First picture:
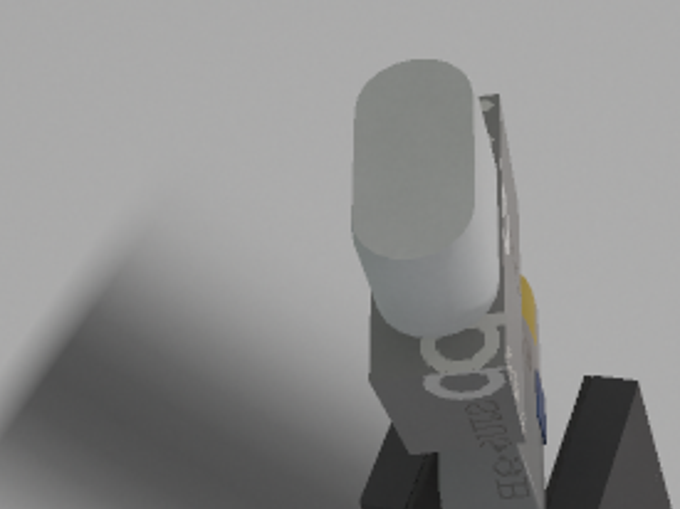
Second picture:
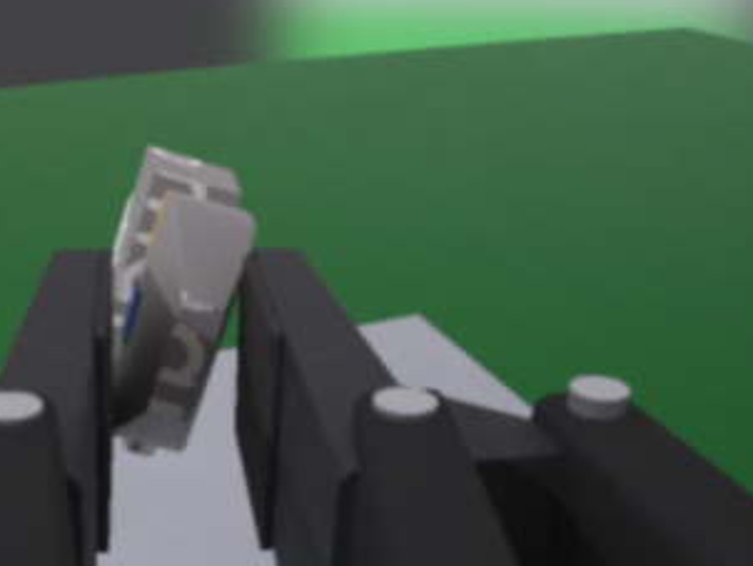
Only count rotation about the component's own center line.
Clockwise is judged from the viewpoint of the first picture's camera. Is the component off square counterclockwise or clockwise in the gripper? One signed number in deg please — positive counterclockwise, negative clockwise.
16.9
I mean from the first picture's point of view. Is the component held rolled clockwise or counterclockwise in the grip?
Counterclockwise
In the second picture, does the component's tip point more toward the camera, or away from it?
Away
